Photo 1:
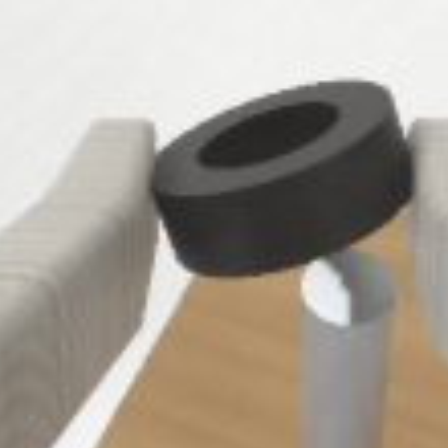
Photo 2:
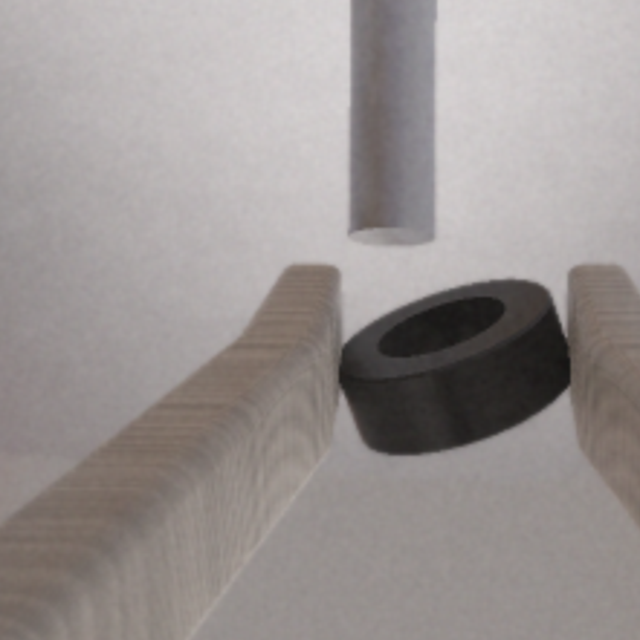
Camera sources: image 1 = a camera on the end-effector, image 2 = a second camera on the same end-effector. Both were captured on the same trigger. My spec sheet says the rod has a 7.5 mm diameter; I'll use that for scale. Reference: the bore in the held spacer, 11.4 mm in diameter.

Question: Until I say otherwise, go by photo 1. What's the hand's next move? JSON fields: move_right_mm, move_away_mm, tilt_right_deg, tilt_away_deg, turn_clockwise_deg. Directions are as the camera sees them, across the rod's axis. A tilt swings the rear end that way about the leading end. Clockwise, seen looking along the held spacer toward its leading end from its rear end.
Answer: {"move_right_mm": 4.2, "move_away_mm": -0.9, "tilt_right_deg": 19, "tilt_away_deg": -29, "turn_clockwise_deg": 0}
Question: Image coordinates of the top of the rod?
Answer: (348, 286)
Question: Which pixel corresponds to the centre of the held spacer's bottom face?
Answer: (296, 217)
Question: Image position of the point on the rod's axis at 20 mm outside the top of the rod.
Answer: (357, 119)
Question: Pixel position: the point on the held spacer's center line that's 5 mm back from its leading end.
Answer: (276, 158)
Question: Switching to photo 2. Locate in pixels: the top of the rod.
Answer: (392, 237)
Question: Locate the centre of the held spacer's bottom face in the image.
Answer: (441, 326)
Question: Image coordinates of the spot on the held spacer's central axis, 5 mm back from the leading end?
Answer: (459, 378)
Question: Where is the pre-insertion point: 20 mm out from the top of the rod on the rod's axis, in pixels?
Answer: (390, 472)
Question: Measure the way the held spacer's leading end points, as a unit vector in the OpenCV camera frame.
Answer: [-0.31, -0.89, -0.32]
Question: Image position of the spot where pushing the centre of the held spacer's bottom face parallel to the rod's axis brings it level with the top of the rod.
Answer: (441, 240)
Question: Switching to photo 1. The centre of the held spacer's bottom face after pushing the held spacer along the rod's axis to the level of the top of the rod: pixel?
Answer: (296, 275)
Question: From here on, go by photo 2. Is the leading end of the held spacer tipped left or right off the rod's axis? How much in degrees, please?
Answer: left, 19°
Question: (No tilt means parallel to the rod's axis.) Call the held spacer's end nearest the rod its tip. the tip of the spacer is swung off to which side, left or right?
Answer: left
